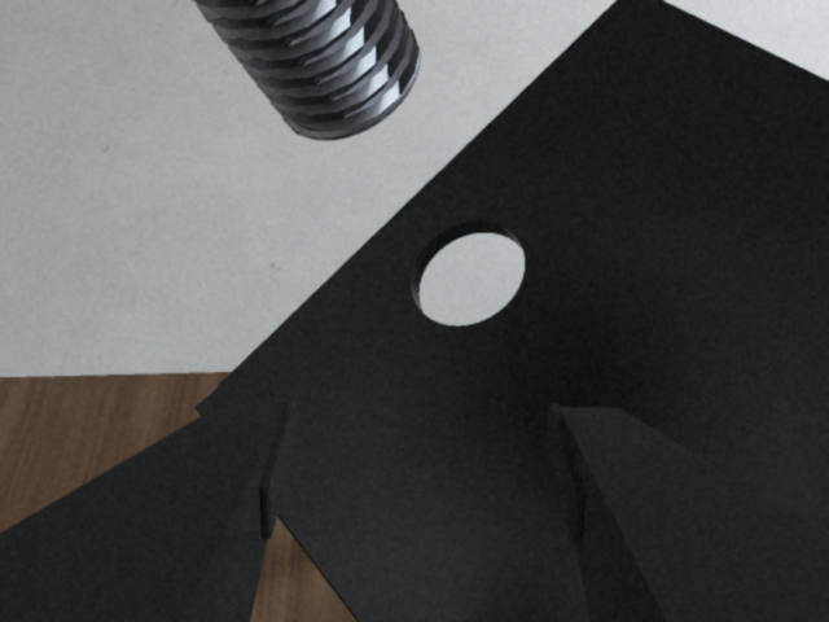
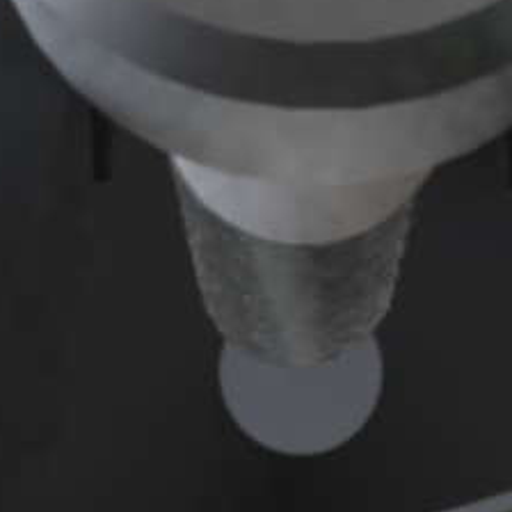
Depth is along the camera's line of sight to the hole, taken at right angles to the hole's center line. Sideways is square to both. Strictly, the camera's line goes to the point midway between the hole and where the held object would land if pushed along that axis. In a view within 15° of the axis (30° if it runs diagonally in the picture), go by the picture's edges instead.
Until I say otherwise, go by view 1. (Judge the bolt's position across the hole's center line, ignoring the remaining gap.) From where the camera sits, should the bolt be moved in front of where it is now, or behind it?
behind
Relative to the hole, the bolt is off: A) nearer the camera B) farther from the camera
A
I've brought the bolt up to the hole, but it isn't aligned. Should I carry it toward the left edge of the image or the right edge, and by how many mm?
The left edge, 0.9 mm
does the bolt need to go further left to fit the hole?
yes
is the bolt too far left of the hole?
no
